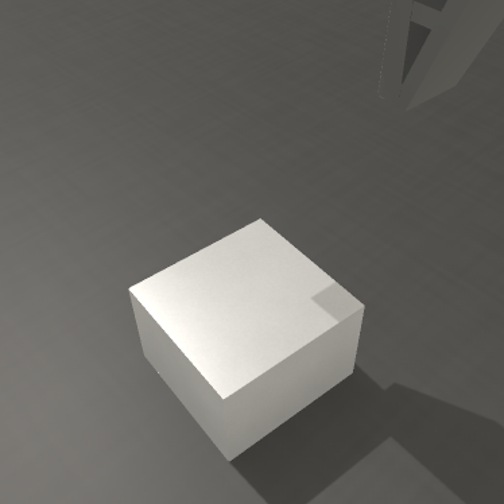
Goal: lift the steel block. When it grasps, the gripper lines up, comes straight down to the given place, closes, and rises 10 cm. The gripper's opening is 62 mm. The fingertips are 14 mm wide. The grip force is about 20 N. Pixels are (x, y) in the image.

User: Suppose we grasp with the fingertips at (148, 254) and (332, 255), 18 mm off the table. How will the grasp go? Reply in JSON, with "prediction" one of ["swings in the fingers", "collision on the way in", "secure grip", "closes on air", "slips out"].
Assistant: {"prediction": "slips out"}
